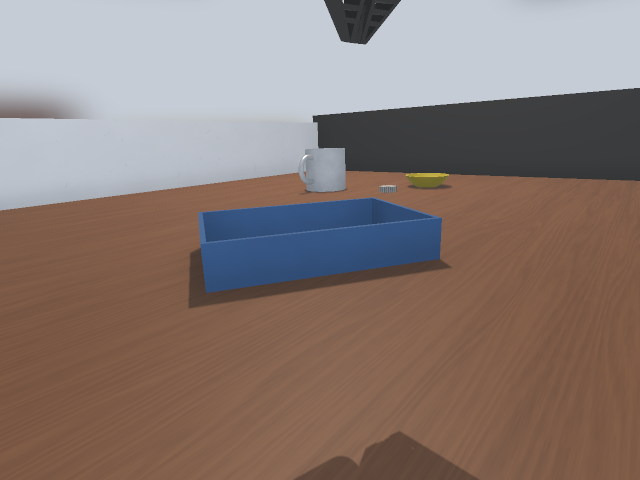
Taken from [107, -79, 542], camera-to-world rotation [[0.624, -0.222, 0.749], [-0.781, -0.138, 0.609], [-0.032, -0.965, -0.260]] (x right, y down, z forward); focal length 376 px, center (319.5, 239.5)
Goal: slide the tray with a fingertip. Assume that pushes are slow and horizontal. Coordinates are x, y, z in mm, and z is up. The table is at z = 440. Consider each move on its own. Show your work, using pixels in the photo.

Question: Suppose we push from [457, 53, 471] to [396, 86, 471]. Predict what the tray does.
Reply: Center of mass: [310, 241]
Path: [441, 211] to [380, 219]
Looking along the push, its line passes 32 mm left of the center of mass.
Pushing on the left turns it clockwise.
Answer: It slides, and turns clockwise by about 10° (seen from above).

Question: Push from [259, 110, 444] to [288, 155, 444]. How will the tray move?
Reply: Center of mass: [310, 241]
Path: [246, 291] to [238, 267]
Looking along the push, its line passes 70 mm left of the center of mass.
Pushing on the left turns it clockwise.
Answer: It slides, and turns clockwise by about 15° (seen from above).

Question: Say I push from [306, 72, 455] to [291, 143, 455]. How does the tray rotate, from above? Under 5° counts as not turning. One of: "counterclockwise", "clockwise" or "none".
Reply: Center of mass: [310, 241]
Path: [332, 267] to [249, 255]
Looking along the push, its line passes 70 mm left of the center of mass.
Pushing on the left turns it clockwise.
Answer: clockwise

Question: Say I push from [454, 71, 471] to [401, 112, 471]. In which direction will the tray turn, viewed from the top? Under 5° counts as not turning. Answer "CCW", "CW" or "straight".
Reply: Center of mass: [310, 241]
Path: [423, 210] to [359, 215]
The line of the push goes through the center of mass.
That leaves almost no lever to turn it.
Answer: straight
